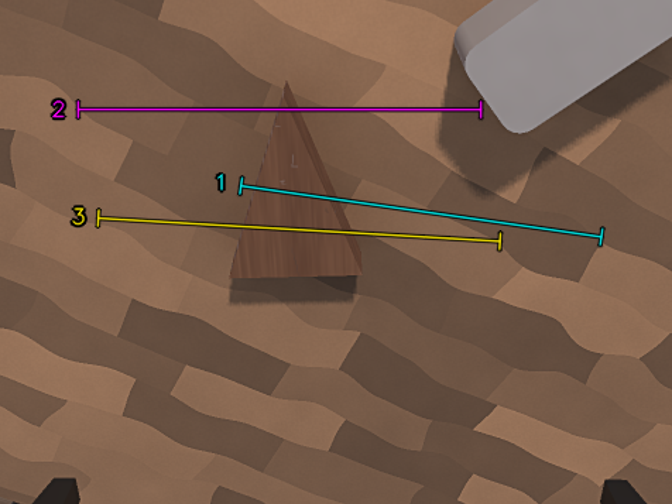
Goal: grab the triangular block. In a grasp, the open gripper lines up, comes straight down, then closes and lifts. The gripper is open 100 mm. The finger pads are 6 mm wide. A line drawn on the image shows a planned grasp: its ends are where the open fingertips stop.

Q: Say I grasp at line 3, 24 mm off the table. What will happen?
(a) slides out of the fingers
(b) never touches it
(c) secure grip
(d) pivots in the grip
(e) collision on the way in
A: b
